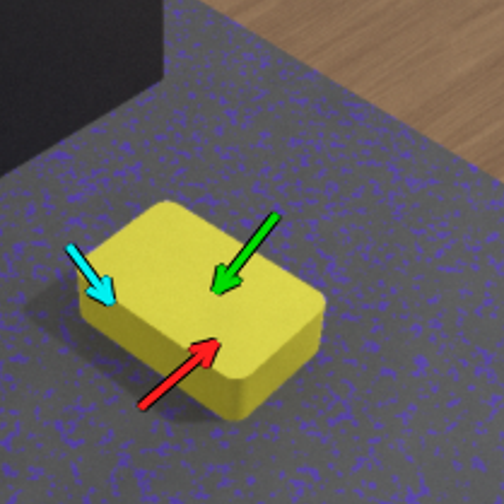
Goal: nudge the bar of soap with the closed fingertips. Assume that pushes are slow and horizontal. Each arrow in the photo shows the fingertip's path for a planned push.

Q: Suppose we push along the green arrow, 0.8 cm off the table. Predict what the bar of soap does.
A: It slides along with almost no turn.
